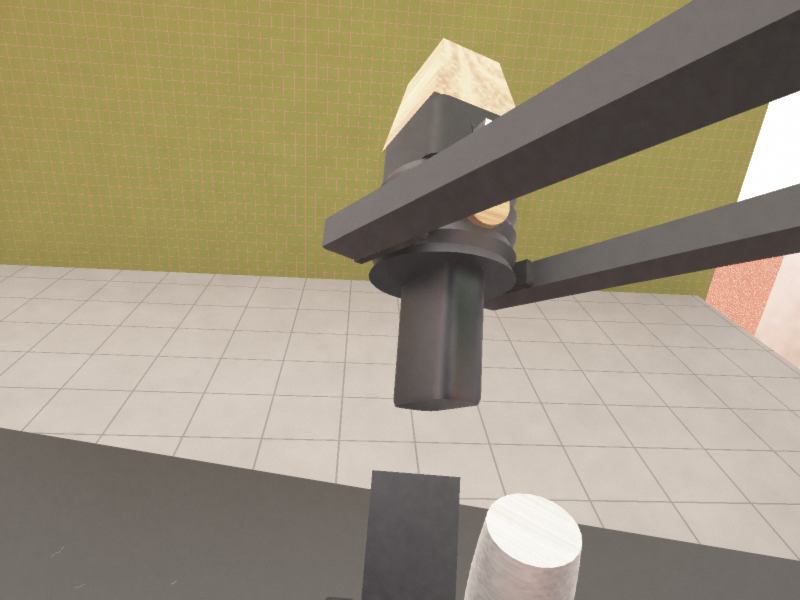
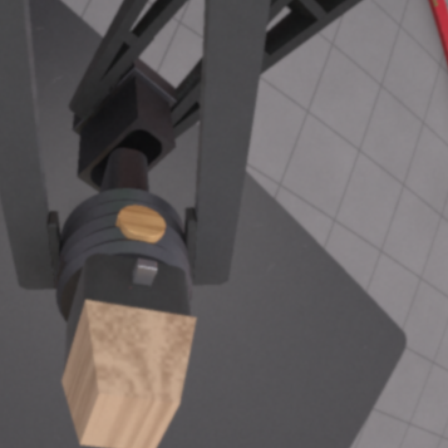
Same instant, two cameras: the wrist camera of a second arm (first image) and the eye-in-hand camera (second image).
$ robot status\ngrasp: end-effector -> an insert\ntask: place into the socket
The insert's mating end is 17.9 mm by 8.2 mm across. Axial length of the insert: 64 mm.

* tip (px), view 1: (434, 405)
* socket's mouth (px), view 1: (416, 473)
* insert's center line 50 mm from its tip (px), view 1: (448, 135)
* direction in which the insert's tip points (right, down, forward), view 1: [-0.08, 0.95, -0.30]
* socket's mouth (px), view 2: (125, 162)
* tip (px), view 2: (121, 181)
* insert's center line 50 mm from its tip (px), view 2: (125, 355)
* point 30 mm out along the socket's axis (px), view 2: (129, 244)
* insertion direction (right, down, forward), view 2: [-0.03, -0.66, 0.75]
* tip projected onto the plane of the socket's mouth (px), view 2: (120, 155)
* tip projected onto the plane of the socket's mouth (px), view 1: (430, 474)
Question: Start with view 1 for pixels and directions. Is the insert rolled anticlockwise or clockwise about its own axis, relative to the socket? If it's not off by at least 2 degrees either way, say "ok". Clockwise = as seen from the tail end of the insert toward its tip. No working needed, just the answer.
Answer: anticlockwise
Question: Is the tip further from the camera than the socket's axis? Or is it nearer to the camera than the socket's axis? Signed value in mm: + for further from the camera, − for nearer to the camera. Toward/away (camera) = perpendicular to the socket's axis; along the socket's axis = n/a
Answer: -0.5
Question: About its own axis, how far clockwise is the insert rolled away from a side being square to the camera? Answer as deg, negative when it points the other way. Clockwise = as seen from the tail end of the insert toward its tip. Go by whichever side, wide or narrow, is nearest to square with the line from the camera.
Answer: -29
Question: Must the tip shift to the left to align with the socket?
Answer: yes
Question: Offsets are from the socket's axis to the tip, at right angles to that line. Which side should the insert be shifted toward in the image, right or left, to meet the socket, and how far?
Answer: Left, 2.2 mm
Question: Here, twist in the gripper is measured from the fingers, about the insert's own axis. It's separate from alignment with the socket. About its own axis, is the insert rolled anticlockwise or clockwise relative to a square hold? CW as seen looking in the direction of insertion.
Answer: clockwise
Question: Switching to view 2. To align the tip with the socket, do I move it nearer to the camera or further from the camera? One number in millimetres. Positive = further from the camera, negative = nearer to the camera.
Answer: +1.9
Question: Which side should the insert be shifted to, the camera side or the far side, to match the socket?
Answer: The far side, 1.9 mm.
